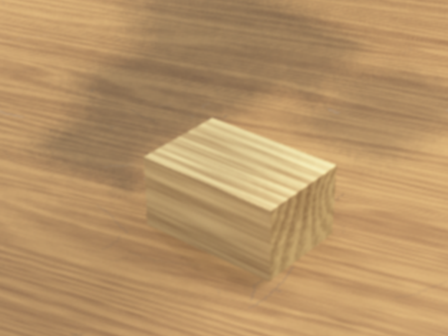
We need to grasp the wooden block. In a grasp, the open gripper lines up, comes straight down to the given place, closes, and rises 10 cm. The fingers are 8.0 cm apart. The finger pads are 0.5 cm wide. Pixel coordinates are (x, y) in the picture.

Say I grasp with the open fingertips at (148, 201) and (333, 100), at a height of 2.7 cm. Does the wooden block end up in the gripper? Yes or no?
No
